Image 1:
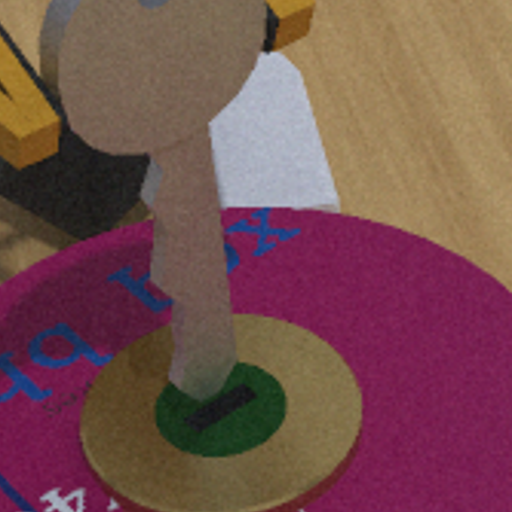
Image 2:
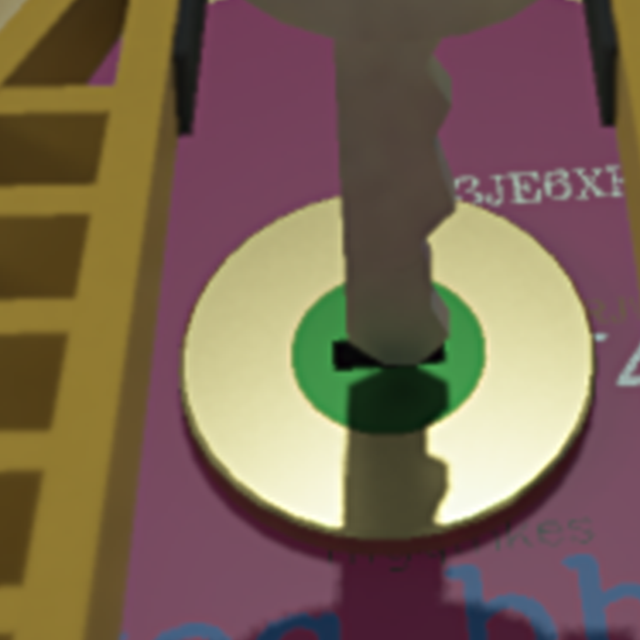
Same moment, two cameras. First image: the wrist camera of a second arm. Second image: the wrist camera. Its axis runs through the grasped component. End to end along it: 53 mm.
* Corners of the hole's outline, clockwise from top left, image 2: (331, 340), (443, 332), (447, 363), (333, 372)
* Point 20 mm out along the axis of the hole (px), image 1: (201, 259)

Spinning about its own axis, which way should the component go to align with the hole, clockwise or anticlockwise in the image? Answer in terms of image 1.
It should go anticlockwise.
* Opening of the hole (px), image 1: (220, 408)
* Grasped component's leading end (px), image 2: (402, 351)
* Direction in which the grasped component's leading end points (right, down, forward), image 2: [-0.05, 0.67, 0.74]
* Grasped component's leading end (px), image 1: (204, 390)

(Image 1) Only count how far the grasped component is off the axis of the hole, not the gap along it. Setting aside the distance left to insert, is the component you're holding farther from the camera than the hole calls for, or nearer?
Farther

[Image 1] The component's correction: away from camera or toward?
Toward the camera.
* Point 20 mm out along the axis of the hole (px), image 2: (384, 164)
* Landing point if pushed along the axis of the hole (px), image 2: (402, 368)

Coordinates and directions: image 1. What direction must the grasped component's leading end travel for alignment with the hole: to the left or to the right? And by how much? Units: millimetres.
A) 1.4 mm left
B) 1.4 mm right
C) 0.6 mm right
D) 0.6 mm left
B

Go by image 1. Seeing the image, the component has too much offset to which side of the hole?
The left
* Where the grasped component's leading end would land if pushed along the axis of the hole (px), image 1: (206, 404)
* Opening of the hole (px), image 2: (388, 352)
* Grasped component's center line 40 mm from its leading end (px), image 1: (159, 65)

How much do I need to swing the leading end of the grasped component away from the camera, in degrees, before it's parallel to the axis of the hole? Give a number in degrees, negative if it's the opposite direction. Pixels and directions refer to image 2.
0
